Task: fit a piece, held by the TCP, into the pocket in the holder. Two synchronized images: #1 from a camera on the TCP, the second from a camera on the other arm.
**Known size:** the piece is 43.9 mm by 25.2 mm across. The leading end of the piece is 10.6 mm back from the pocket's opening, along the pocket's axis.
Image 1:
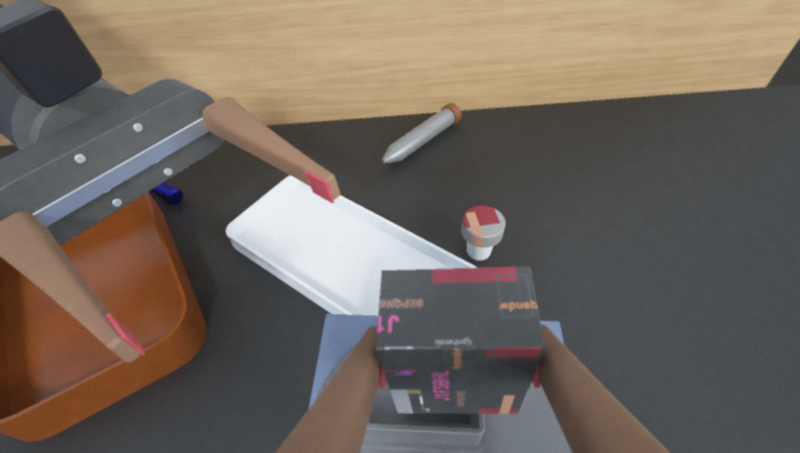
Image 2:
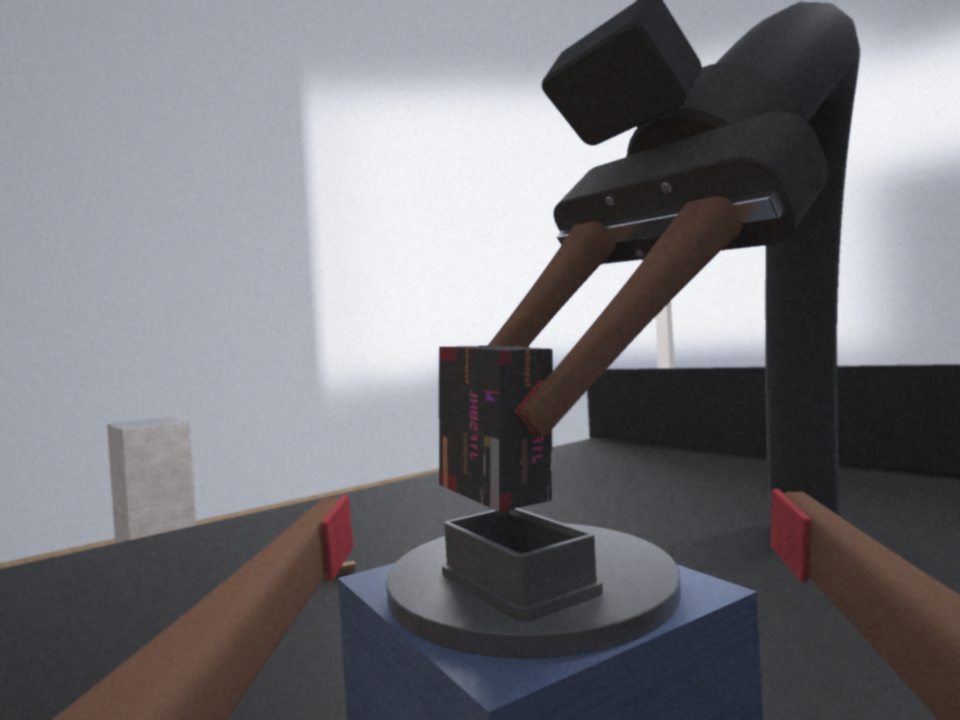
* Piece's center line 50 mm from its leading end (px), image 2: (493, 370)

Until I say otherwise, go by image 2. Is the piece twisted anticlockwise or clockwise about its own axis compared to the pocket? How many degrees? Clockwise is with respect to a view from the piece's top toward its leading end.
Anticlockwise, 1°
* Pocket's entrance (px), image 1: (416, 385)
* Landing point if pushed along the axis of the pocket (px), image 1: (454, 389)
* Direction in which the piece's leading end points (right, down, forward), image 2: [0.00, 1.00, 0.06]

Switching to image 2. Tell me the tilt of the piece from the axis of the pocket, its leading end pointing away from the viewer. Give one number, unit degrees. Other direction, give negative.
2

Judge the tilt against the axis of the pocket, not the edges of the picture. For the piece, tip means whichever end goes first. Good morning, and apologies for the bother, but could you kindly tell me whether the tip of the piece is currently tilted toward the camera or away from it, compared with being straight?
Away
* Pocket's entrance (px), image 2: (515, 527)
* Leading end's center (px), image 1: (456, 379)
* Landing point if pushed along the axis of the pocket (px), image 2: (494, 518)
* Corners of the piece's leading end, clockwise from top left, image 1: (400, 348), (510, 347), (518, 414), (398, 413)

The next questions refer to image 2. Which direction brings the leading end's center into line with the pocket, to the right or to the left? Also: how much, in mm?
Right, 8.0 mm

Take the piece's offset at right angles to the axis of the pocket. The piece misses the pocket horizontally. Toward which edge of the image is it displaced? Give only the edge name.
left
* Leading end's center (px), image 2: (492, 492)

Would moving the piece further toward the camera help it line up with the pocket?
Yes

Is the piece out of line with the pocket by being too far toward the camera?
No
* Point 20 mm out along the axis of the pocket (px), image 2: (512, 475)

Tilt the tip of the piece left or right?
Right
